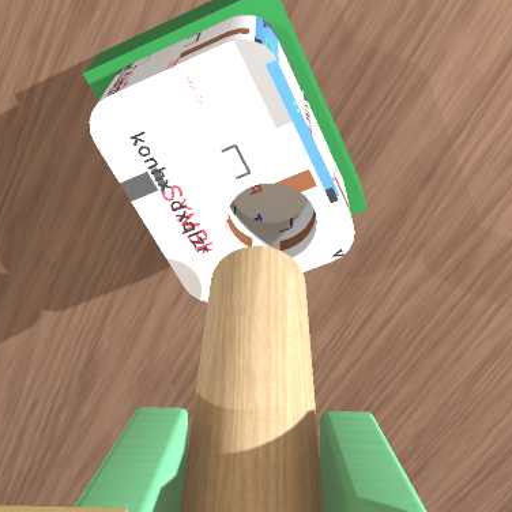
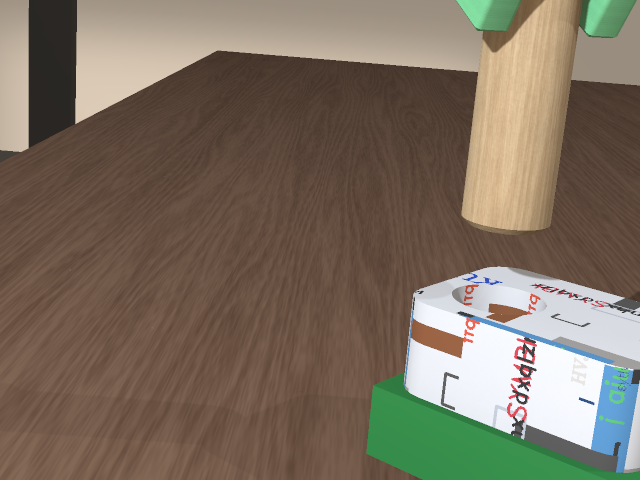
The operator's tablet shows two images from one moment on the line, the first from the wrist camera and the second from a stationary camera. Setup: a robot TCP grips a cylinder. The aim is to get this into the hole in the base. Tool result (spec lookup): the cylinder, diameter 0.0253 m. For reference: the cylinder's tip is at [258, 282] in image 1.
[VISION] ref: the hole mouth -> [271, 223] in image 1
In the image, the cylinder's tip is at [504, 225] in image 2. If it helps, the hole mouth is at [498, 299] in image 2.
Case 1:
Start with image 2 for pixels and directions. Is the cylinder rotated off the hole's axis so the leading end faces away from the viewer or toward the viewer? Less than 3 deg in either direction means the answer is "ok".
ok

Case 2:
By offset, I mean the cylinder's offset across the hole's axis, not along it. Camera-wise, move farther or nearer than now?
Nearer

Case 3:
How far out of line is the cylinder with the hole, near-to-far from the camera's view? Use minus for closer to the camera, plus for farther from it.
+7.3 mm

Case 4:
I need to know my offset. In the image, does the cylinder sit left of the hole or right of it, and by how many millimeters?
Left of it, 1.1 mm

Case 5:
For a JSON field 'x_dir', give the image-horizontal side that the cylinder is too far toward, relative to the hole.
left
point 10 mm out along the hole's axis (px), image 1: [271, 242]
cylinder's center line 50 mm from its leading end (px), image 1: [254, 424]
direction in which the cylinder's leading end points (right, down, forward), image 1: [0.01, -0.45, 0.89]
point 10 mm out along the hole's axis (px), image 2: [503, 265]
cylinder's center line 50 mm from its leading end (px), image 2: [527, 49]
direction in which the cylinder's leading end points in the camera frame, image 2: [-0.08, 0.96, 0.26]
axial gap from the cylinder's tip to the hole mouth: 19.9 mm
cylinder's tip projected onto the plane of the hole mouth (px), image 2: [496, 291]
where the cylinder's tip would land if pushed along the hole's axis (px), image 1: [259, 242]

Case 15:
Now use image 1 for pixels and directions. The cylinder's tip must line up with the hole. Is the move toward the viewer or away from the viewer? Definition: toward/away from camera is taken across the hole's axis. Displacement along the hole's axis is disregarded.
toward
